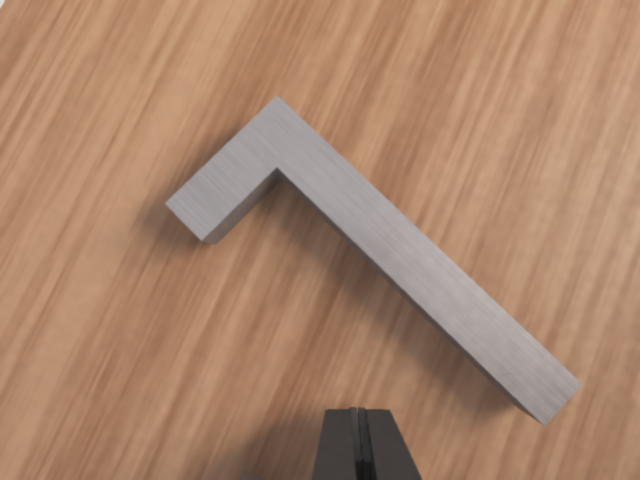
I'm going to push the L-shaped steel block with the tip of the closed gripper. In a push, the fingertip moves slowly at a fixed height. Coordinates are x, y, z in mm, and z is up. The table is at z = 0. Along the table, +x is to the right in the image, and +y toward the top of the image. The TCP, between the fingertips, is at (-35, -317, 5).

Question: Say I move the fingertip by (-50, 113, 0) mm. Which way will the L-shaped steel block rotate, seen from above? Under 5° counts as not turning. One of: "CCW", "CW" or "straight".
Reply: CW

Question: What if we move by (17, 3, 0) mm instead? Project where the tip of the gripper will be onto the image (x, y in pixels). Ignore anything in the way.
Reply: (412, 409)

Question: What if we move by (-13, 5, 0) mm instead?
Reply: (312, 403)
